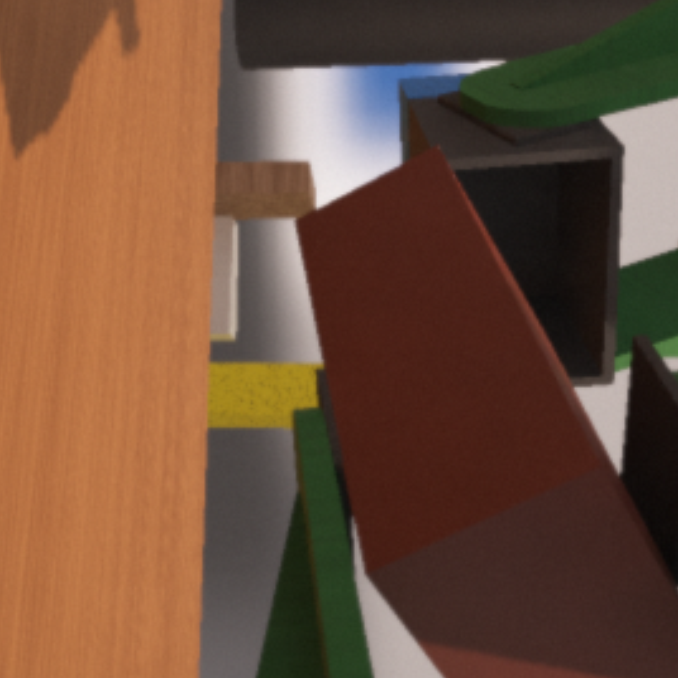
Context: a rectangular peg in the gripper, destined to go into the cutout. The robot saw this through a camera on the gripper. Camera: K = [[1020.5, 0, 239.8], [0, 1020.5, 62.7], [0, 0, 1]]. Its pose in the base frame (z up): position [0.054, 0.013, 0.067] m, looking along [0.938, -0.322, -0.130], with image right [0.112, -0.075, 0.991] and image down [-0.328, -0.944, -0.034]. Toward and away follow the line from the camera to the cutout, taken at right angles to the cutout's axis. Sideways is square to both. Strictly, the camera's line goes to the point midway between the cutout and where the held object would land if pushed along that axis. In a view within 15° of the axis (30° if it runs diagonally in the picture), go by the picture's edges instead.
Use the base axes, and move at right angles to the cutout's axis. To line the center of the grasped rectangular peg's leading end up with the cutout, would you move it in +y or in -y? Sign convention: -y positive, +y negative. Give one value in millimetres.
9.1
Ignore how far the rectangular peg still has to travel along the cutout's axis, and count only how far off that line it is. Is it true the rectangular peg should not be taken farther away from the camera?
No
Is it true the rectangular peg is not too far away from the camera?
Yes
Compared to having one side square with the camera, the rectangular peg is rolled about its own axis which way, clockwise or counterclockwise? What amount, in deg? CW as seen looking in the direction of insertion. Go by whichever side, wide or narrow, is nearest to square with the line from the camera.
9° counterclockwise
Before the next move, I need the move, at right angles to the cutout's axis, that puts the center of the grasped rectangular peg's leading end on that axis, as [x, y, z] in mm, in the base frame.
[2.3, -9.1, 18.2]
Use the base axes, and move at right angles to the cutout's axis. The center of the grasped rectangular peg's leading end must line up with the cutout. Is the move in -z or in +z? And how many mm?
18.2 mm +z
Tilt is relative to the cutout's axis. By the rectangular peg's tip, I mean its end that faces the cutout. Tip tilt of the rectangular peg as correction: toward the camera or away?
As correction, the tip should be tilted 5° away from the camera.
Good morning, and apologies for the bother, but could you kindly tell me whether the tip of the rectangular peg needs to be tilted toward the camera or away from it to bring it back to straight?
Away
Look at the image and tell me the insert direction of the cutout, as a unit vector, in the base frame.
[0.99, 0.00, -0.12]
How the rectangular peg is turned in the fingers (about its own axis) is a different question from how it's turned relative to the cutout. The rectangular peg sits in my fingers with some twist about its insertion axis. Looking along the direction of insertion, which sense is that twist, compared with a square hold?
Counterclockwise
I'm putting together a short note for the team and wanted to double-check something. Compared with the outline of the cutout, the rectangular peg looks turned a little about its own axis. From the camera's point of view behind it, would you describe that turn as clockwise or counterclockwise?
Counterclockwise
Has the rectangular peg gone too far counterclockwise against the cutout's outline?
Yes
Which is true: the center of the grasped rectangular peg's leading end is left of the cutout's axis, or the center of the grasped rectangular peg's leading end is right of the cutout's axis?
Left
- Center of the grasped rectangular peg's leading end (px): [423, 278]
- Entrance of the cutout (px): [529, 277]
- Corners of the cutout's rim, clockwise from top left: [449, 170], [611, 157], [603, 376], [452, 387]
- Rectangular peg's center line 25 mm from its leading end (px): [471, 404]
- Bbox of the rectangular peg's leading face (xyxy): [294, 144, 544, 397]
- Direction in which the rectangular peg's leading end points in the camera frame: [-0.06, -0.39, 0.92]
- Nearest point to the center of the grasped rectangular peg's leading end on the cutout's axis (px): [554, 325]
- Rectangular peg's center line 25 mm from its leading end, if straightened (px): [463, 391]
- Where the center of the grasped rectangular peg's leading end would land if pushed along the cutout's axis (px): [407, 233]
